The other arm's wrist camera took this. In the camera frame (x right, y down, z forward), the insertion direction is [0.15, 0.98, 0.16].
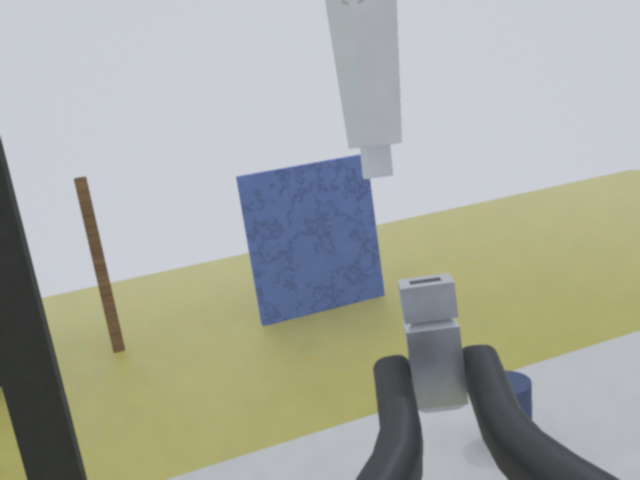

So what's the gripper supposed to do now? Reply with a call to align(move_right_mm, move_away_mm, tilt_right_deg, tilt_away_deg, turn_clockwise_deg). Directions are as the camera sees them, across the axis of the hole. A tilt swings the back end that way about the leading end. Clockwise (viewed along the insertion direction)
align(5.7, 0.8, -2, -4, 32)
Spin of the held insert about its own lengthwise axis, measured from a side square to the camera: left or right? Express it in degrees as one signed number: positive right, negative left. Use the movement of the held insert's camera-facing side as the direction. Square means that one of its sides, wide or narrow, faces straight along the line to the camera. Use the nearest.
33
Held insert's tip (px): (378, 177)
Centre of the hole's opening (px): (425, 280)
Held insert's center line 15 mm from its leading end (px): (369, 89)
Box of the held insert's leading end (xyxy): [363, 175, 393, 179]
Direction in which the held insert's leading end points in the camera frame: [0.11, 0.99, 0.10]
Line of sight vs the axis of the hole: 76 deg
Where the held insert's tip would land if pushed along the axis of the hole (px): (392, 285)
